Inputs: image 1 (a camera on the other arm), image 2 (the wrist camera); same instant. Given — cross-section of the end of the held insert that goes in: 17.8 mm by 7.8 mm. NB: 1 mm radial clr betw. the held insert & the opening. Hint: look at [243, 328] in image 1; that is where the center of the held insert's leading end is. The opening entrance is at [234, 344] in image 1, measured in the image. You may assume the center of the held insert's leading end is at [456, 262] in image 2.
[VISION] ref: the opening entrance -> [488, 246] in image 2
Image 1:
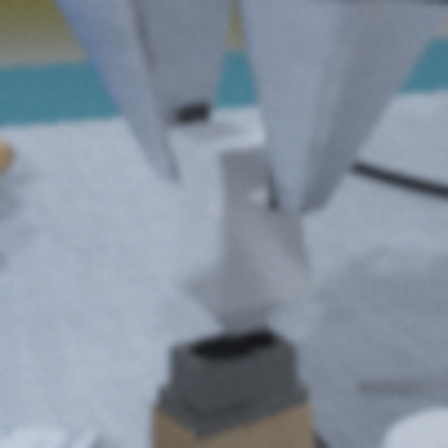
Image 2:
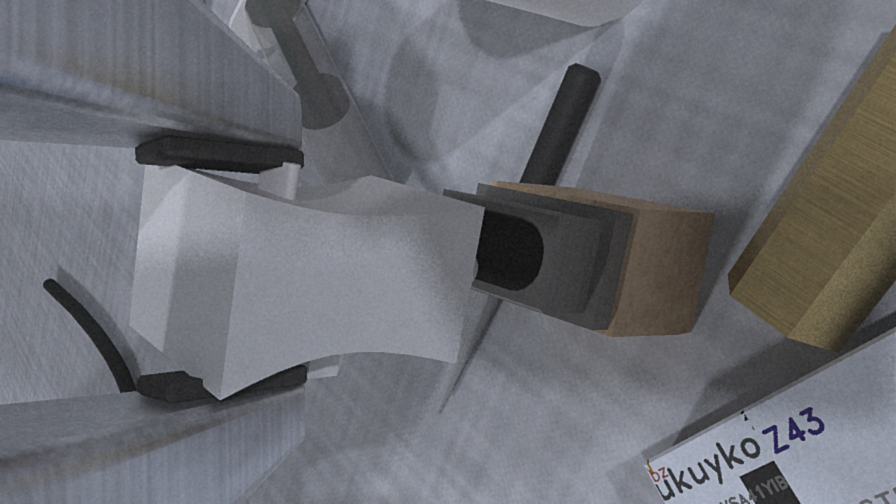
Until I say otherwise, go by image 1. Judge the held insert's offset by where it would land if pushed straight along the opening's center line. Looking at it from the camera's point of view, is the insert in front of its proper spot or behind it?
behind
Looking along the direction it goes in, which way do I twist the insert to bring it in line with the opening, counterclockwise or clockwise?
Twist it 2° counterclockwise.
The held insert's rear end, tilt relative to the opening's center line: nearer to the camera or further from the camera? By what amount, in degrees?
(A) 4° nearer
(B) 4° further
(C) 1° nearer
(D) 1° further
B
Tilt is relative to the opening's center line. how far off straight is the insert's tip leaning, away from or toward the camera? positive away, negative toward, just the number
-4°
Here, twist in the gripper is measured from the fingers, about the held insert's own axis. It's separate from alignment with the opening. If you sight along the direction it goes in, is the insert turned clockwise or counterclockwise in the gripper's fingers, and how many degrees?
Clockwise, 16 degrees
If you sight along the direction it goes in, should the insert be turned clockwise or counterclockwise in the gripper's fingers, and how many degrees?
Counterclockwise, 16 degrees
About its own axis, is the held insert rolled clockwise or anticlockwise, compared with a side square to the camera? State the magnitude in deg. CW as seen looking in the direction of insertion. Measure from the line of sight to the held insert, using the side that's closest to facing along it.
32° anticlockwise
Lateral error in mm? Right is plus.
2 mm
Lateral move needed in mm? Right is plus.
-2 mm
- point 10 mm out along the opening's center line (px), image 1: [235, 301]
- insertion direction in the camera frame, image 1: [-0.06, 0.90, 0.43]
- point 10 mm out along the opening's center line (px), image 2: [441, 241]
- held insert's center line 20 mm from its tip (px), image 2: [350, 264]
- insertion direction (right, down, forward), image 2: [0.69, 0.07, 0.72]
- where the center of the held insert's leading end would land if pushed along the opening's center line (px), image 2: [461, 263]
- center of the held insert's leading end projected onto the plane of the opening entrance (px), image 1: [243, 332]
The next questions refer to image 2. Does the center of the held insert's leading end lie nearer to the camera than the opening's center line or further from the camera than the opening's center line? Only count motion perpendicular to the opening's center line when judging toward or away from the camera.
further
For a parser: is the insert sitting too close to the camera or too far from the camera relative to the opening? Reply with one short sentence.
It is too far from the camera.
